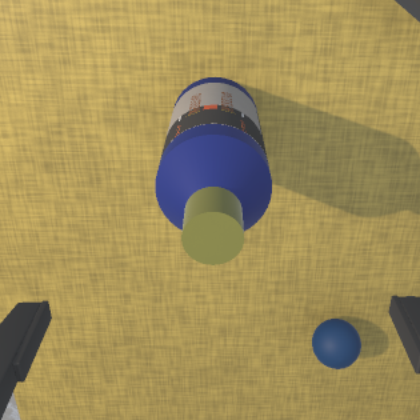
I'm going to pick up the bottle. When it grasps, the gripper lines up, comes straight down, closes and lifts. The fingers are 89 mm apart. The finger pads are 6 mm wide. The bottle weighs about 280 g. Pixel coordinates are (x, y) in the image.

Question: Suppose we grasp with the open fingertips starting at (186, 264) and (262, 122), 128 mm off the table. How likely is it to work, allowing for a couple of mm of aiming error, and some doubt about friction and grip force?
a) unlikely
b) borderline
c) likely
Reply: c
